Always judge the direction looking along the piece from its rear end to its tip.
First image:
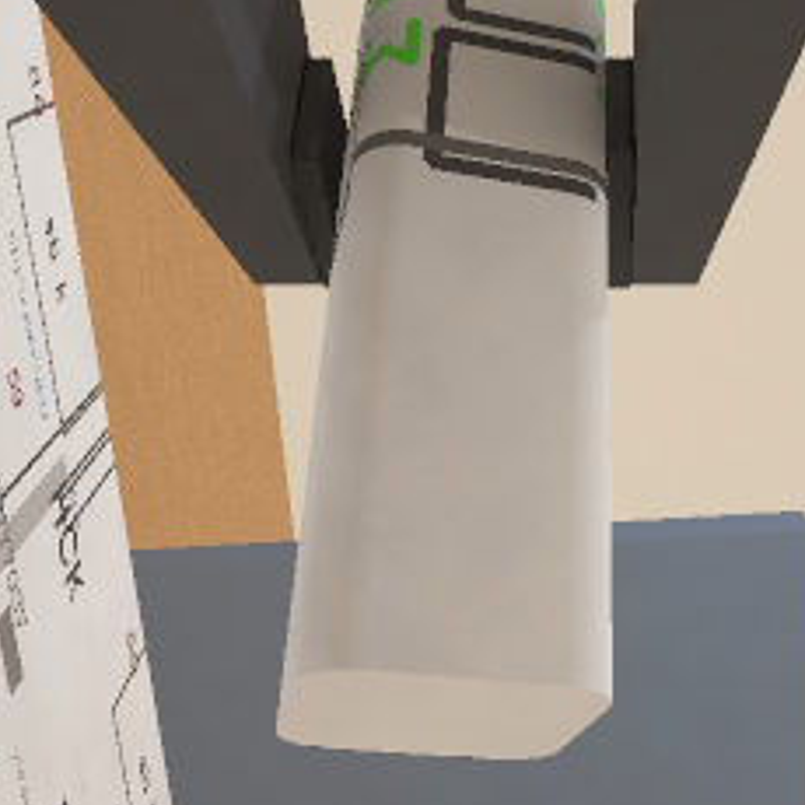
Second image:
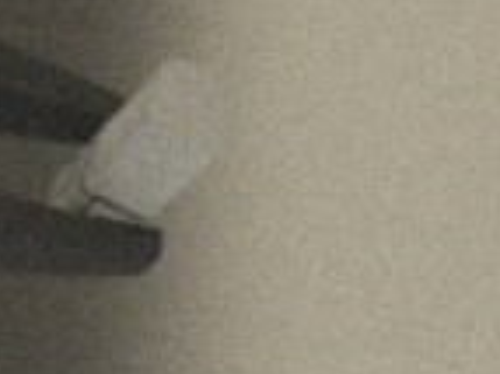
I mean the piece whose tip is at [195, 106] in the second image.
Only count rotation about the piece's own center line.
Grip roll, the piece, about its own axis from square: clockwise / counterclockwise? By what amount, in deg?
16 degrees counterclockwise

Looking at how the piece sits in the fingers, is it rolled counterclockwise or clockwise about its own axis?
Counterclockwise
